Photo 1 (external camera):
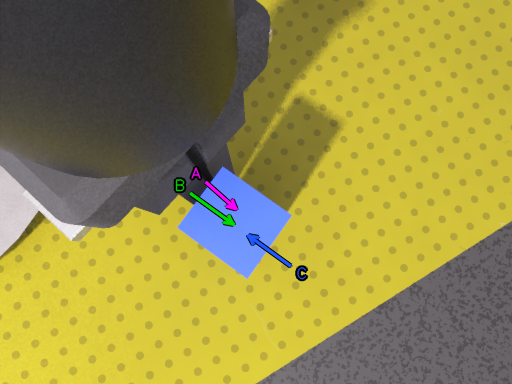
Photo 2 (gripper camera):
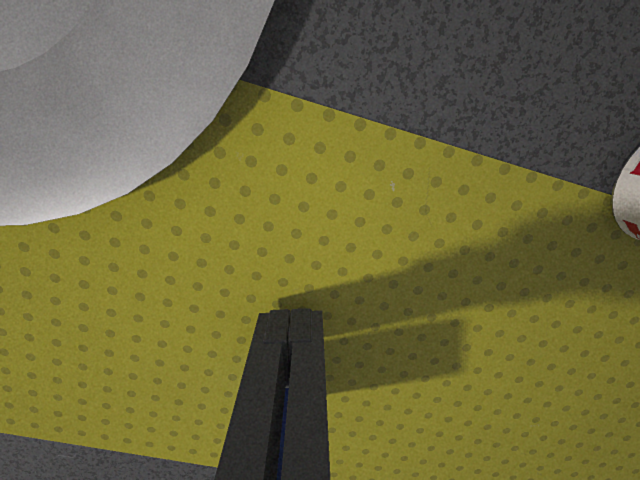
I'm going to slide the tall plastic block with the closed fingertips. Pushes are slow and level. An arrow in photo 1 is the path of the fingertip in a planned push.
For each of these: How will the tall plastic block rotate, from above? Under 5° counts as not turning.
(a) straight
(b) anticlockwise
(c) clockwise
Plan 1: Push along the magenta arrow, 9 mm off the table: c
